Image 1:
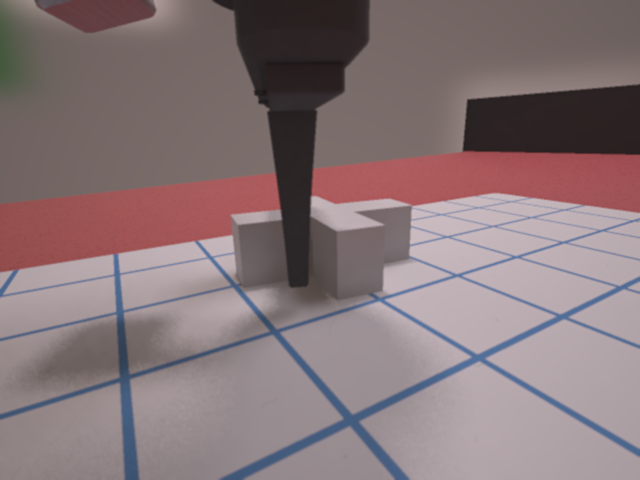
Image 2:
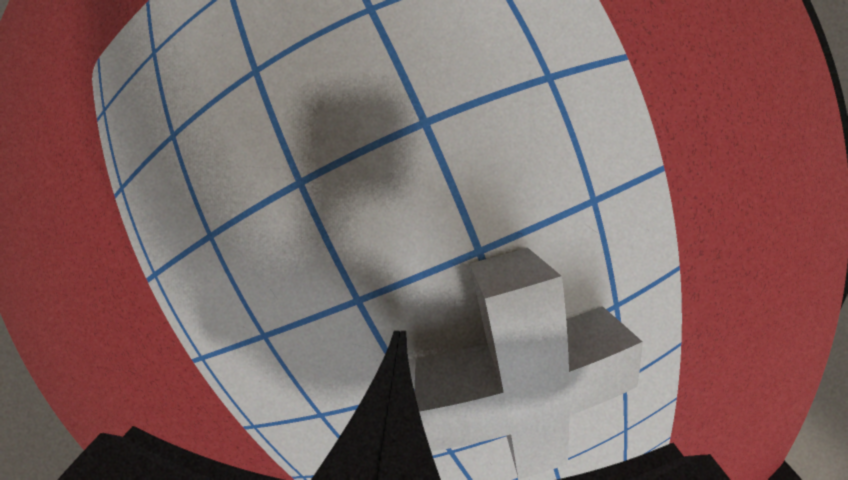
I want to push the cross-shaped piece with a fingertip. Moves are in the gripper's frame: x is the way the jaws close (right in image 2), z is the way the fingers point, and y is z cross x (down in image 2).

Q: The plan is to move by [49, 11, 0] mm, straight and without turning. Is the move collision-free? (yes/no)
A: no
